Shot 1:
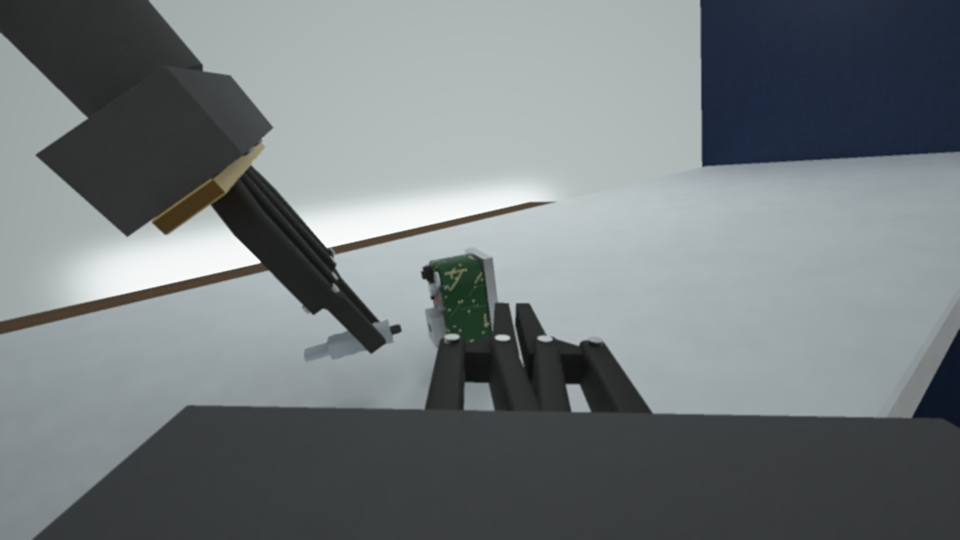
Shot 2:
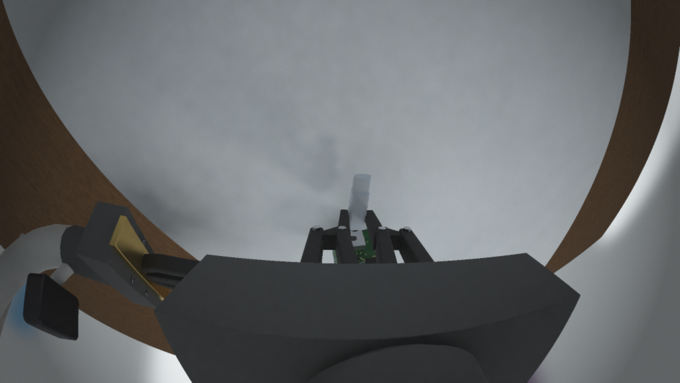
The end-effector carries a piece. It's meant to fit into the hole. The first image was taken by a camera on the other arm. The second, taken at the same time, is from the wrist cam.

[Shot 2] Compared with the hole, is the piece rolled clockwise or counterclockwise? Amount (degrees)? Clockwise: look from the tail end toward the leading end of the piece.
Hard to tell from this view: probably between 6° clockwise and 27° counterclockwise. I'd look again from closer, or from another side.

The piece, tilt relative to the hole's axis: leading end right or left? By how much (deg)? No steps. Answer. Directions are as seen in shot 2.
left, 3°

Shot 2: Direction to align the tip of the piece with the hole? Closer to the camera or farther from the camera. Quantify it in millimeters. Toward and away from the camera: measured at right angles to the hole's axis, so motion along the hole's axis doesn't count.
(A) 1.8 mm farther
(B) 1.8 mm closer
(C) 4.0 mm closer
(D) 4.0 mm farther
D

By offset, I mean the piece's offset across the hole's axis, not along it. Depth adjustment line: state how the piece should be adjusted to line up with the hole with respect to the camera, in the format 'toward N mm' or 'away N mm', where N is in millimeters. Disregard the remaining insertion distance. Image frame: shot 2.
away 4.0 mm

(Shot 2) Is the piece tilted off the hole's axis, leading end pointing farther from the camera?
no

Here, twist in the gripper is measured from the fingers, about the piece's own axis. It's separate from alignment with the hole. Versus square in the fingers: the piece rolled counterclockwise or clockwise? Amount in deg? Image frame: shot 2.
Hard to tell from this view: somewhere between 7° clockwise and 26° counterclockwise. A closer look or another angle would help.

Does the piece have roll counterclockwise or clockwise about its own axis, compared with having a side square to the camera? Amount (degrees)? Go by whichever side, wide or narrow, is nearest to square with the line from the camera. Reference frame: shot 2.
Can't tell exactly from this view: probably between 10° counterclockwise and 51° counterclockwise. A closer look or another angle would help.
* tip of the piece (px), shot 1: (401, 327)
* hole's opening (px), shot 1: (430, 328)
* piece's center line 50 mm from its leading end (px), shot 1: (307, 354)
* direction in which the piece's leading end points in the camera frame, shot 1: [0.95, -0.26, 0.17]
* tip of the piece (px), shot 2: (354, 230)
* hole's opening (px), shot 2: (353, 238)
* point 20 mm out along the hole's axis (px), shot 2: (354, 223)
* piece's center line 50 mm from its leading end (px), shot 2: (362, 177)
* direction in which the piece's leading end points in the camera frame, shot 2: [-0.07, 0.81, 0.58]
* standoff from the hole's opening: 15.7 mm
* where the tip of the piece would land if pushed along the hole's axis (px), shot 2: (353, 242)
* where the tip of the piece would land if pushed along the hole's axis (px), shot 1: (429, 321)
